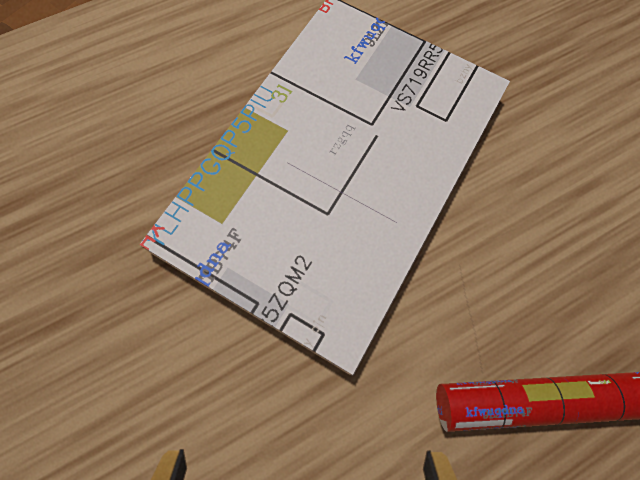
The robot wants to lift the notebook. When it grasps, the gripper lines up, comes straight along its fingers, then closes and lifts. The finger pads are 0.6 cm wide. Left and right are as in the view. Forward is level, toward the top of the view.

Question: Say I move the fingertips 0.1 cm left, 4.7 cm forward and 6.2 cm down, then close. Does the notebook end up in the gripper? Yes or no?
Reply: No

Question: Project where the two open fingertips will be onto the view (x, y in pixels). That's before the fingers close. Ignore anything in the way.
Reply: (240, 291) and (371, 293)

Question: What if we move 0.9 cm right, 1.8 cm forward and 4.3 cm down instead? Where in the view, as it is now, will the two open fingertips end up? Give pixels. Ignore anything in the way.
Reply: (256, 369) and (412, 371)

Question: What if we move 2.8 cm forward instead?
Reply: (197, 323) and (415, 325)

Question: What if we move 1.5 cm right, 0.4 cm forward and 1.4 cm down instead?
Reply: (262, 427) and (465, 428)

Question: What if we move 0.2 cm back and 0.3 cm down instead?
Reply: (188, 465) and (420, 466)
